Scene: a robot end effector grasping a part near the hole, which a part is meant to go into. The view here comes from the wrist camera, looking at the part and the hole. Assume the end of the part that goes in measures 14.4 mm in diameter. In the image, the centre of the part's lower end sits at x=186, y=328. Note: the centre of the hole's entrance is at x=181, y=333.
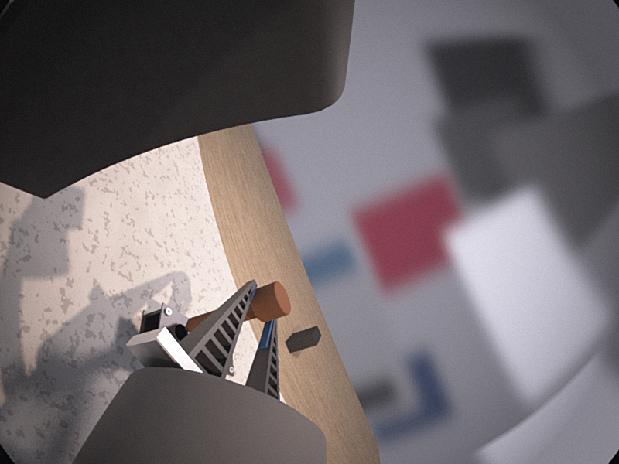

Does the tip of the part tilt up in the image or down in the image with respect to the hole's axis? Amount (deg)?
0 degrees
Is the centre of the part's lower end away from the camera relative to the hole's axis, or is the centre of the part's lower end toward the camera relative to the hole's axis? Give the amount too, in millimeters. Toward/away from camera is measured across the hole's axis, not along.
away, 5.3 mm
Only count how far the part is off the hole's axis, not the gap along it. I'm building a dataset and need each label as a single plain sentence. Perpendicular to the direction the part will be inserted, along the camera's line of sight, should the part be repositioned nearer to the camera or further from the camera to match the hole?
It should be repositioned nearer to the camera.
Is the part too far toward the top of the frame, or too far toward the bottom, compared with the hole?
Too far toward the top
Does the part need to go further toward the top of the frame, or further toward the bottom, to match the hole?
Further toward the bottom
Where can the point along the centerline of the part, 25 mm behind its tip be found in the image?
x=208, y=321
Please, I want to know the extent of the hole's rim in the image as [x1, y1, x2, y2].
[174, 323, 188, 342]
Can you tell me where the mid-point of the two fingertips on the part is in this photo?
x=262, y=300
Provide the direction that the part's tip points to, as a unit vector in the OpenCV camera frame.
[-0.92, 0.39, 0.11]
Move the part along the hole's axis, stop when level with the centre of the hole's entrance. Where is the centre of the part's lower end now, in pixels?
x=185, y=328
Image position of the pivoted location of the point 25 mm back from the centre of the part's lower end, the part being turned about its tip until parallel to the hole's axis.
x=208, y=321
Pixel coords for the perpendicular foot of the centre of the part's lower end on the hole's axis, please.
x=182, y=332
